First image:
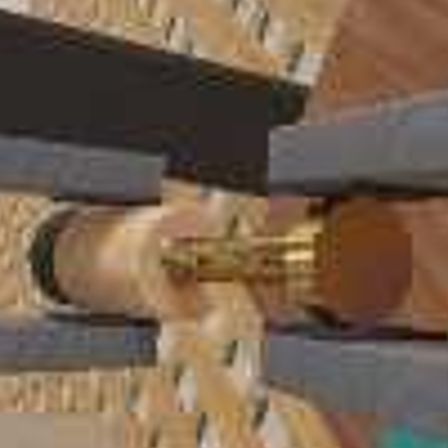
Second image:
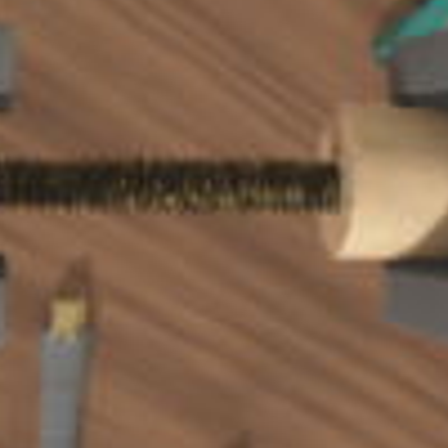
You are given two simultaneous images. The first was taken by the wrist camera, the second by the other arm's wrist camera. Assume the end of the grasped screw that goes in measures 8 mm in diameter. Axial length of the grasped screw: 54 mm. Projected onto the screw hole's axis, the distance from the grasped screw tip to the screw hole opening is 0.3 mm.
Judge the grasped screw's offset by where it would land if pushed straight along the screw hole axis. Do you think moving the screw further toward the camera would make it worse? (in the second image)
Yes
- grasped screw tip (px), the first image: [176, 259]
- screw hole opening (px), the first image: [188, 263]
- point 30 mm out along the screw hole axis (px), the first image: [288, 269]
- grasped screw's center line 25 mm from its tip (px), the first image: [251, 260]
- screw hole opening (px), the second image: [335, 180]
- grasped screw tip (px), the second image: [337, 186]
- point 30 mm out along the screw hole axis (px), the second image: [118, 174]
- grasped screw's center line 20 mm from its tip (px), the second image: [194, 185]
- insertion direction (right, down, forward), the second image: [0.95, 0.03, 0.31]
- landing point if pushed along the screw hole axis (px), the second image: [340, 186]
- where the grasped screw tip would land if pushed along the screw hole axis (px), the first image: [175, 258]
